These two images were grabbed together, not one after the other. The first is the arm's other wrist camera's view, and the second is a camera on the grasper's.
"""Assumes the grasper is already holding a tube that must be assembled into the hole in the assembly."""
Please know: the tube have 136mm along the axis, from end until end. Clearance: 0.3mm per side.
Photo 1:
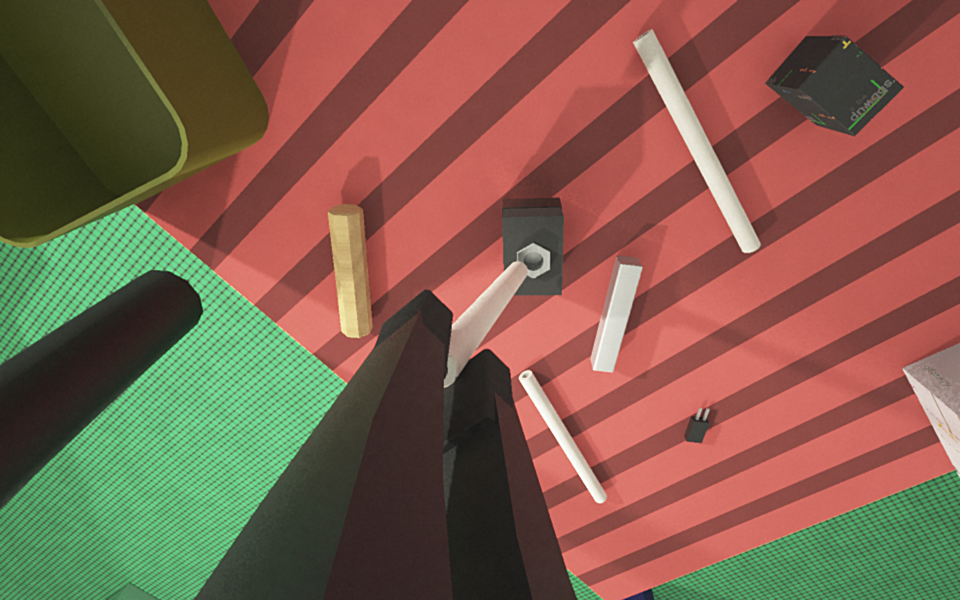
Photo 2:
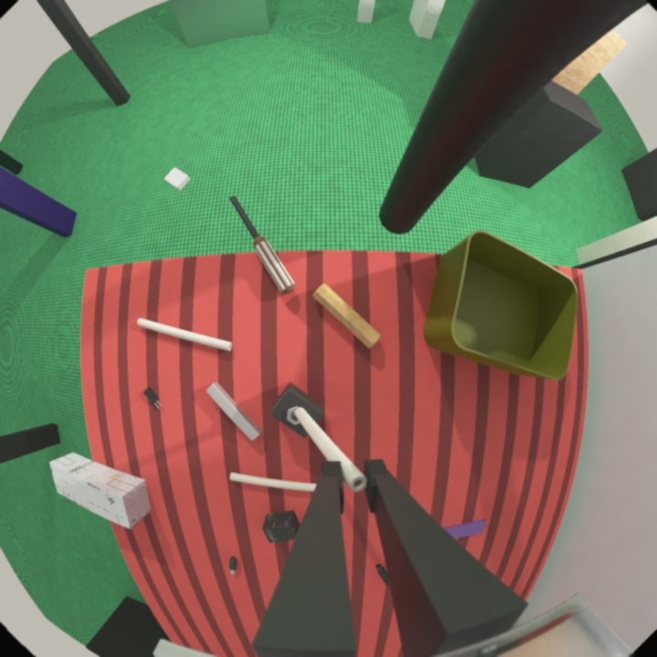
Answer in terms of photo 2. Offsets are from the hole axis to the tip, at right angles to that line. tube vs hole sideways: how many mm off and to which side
3.7 mm, right
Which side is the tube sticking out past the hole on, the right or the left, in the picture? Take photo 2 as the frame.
right
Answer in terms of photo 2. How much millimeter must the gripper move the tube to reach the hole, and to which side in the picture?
3.7 mm to the left
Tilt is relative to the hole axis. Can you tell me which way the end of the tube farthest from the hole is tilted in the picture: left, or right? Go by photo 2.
Right
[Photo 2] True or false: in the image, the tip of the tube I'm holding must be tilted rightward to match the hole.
True
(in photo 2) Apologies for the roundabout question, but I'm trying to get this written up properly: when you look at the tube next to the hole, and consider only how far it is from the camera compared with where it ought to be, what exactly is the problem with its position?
It's too close to the camera
